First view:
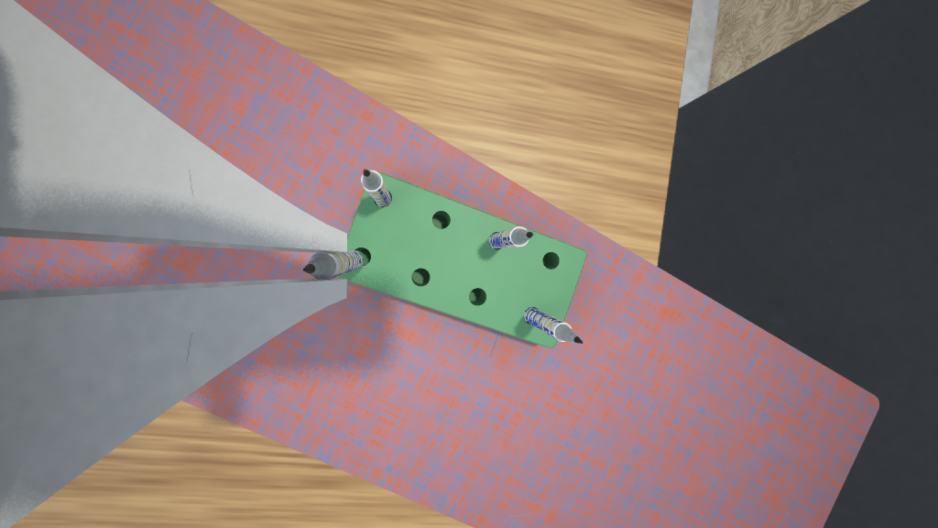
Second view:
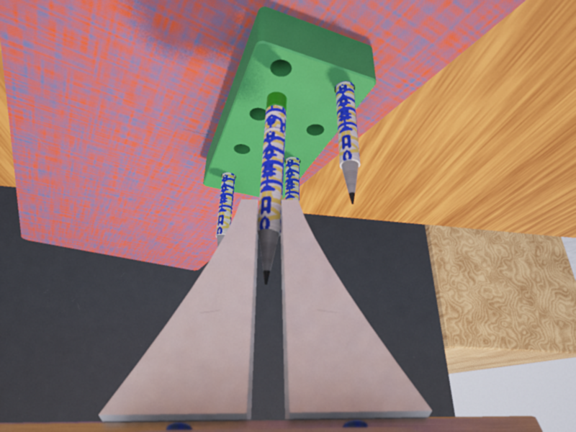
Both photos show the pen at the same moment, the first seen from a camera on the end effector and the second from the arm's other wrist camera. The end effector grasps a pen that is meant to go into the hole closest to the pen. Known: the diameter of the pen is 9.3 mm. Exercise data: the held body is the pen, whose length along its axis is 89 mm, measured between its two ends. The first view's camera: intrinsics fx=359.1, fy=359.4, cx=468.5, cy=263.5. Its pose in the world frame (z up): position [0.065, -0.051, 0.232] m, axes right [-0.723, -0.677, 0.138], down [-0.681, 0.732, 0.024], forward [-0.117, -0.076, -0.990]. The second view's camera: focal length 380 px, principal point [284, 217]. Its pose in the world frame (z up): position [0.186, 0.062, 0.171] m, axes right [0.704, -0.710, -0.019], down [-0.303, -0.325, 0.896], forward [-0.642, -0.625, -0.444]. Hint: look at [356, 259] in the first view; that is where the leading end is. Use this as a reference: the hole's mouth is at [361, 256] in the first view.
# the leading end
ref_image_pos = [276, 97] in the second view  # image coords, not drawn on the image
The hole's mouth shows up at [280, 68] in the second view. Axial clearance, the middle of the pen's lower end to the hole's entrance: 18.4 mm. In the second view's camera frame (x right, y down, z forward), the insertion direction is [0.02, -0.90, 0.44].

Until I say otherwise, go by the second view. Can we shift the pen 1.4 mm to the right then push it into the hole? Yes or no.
Yes. It's already straight, so go ahead.
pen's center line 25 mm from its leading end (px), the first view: [347, 261]
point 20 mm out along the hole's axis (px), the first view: [355, 257]
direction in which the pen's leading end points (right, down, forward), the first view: [-0.16, -0.04, 0.99]
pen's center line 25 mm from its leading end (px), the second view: [274, 141]
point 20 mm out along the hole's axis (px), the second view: [279, 99]
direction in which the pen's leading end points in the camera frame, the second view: [0.04, -0.90, 0.43]
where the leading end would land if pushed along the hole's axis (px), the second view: [278, 68]
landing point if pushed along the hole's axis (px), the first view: [361, 259]
